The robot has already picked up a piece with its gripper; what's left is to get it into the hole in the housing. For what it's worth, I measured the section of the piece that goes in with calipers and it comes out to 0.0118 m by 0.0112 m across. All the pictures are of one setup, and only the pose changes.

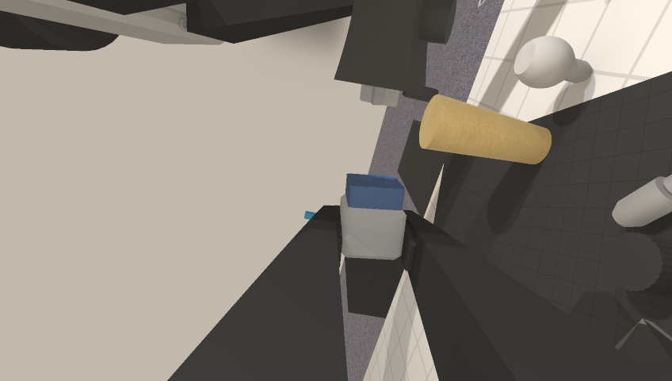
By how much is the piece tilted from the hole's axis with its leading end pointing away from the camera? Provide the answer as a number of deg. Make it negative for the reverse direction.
+8
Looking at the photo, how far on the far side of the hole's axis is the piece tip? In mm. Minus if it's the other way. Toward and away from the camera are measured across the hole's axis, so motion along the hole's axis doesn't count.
-2.8
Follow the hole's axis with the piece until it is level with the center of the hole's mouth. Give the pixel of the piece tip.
(371, 182)

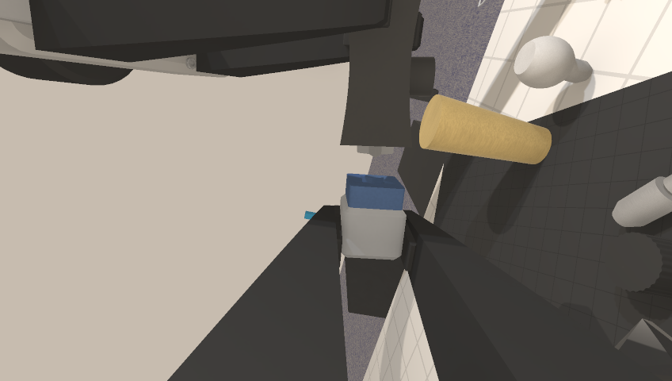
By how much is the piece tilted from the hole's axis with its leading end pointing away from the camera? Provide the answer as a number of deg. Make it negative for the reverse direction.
+11
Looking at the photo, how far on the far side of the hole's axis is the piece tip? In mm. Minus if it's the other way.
+2.2
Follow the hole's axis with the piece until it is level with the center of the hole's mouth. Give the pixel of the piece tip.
(372, 179)

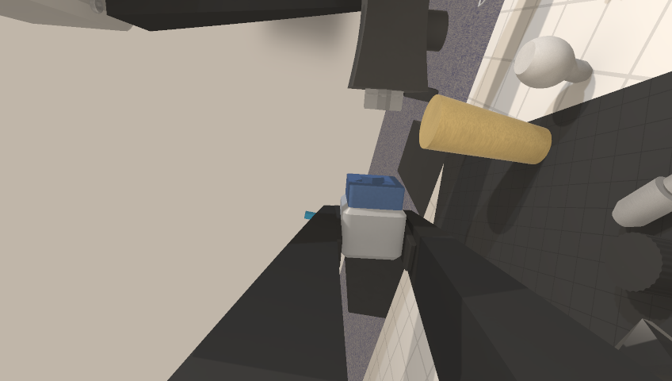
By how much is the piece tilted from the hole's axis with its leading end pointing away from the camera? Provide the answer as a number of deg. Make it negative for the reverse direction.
0
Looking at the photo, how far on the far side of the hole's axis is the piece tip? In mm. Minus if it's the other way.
0.0
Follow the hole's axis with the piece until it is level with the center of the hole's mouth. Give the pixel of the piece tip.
(374, 180)

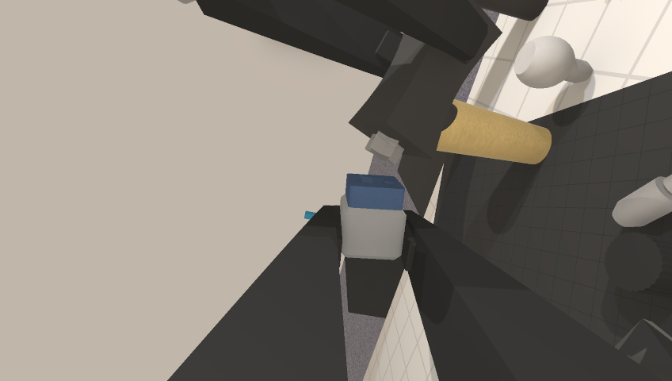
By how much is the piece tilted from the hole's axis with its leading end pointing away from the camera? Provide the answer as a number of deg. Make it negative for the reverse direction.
-20
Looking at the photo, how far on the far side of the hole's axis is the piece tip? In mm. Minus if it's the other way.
+1.3
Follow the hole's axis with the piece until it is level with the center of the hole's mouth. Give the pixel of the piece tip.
(377, 180)

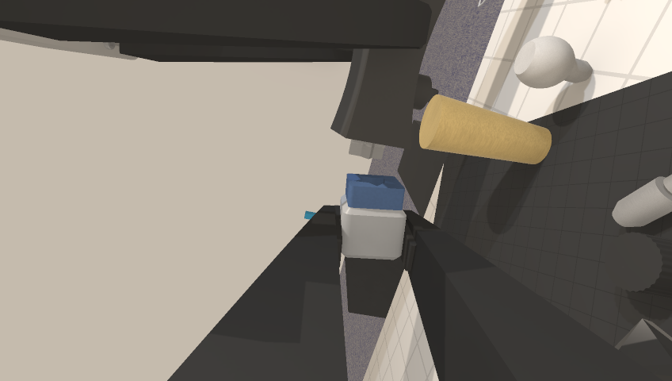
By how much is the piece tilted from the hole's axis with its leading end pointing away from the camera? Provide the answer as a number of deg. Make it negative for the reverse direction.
-1
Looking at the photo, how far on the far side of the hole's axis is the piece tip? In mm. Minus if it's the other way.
+3.6
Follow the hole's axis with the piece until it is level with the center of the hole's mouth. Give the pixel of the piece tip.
(361, 177)

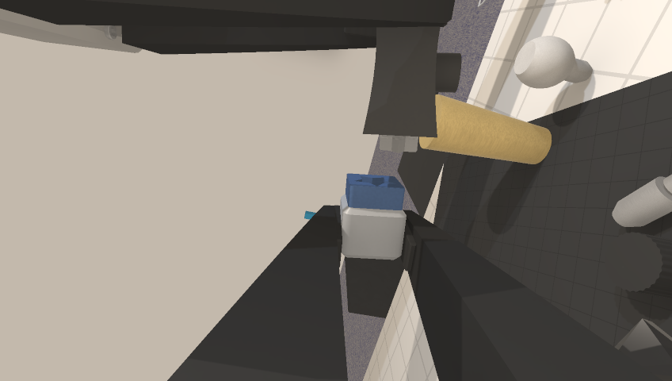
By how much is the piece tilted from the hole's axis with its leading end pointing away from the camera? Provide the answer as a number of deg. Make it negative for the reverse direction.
+1
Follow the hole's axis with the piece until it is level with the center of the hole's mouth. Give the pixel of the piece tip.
(394, 182)

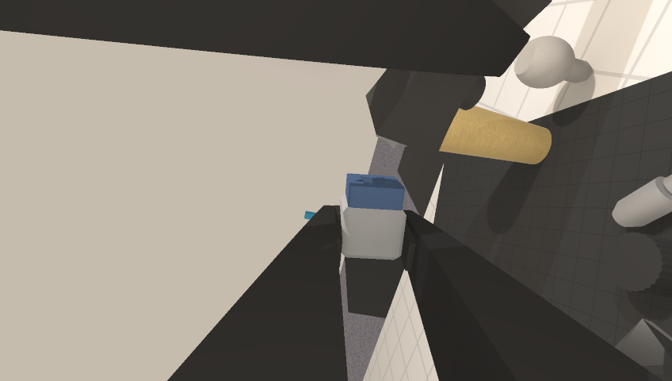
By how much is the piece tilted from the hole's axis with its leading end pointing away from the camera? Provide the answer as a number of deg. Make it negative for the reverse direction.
+21
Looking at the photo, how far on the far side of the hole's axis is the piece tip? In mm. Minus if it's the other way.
+4.7
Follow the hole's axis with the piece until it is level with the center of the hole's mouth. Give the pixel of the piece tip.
(385, 178)

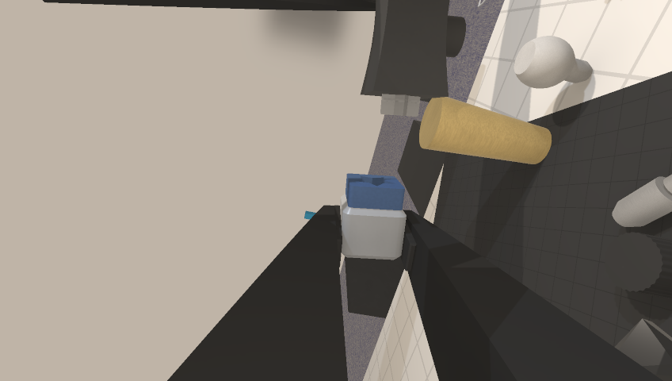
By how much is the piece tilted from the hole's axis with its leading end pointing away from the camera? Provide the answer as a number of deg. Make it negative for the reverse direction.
-2
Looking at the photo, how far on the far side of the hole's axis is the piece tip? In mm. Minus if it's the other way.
-1.2
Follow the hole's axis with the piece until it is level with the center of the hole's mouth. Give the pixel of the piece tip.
(389, 183)
